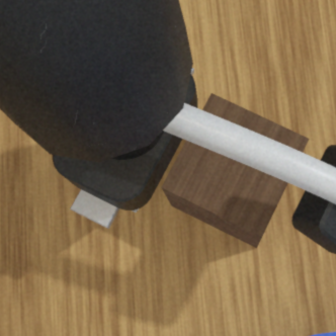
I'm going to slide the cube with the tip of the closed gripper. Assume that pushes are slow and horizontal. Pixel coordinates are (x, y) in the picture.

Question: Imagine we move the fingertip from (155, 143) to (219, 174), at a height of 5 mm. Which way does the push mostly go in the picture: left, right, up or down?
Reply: right

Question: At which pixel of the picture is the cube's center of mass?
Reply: (235, 174)

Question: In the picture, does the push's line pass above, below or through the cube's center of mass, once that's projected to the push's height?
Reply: Through it

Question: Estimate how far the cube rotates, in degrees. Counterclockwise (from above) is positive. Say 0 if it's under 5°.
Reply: 0
